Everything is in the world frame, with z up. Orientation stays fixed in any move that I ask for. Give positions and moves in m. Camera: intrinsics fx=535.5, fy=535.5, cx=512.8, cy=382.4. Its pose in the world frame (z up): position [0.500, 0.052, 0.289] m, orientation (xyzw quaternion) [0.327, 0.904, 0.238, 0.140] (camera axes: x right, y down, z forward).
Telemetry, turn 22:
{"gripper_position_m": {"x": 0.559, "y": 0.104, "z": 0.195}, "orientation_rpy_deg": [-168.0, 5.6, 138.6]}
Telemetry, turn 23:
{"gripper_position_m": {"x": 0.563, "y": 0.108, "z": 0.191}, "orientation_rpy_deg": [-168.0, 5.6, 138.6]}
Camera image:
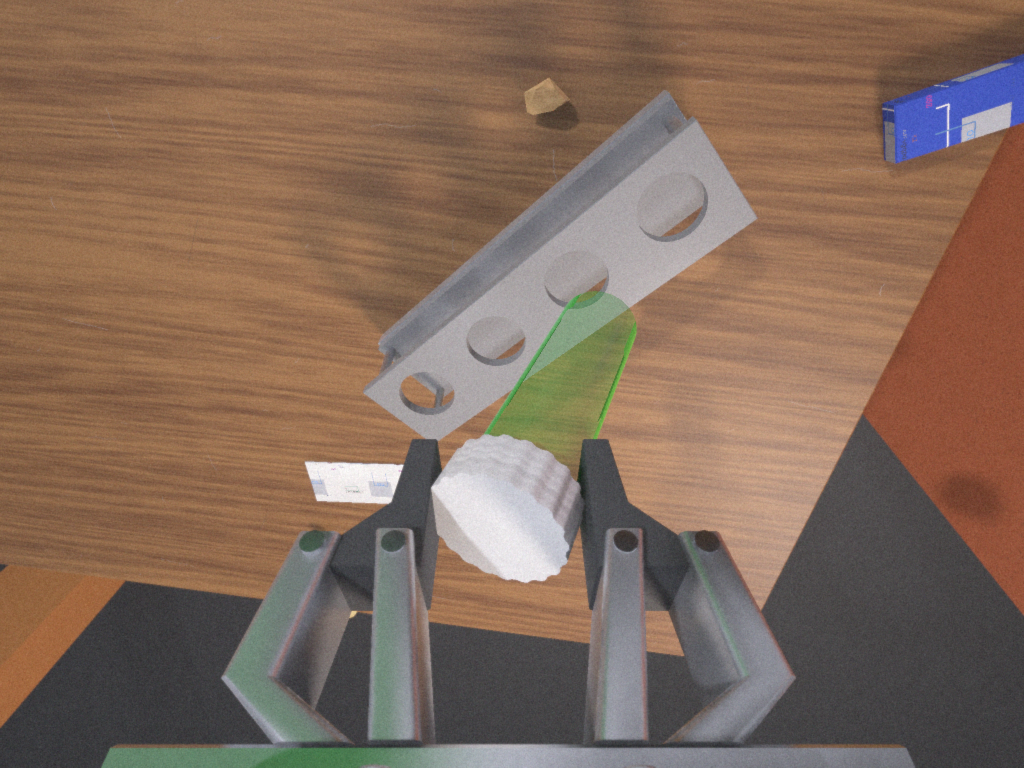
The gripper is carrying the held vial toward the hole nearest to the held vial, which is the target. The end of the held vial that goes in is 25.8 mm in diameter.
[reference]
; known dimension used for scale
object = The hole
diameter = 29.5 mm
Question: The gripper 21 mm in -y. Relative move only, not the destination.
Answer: {"x": 0.000, "y": -0.021, "z": 0.000}
